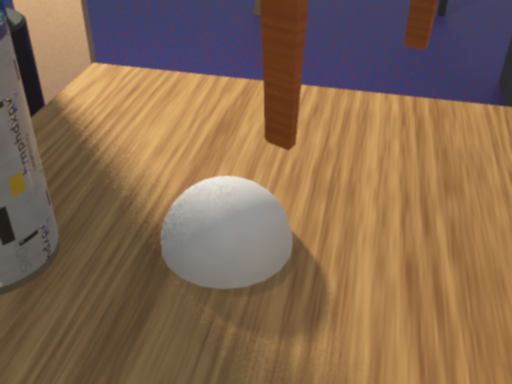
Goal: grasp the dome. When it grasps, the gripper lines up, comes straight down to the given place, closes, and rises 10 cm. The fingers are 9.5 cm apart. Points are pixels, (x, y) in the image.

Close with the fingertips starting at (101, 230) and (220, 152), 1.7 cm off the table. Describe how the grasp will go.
The fingers miss it, and close on air.
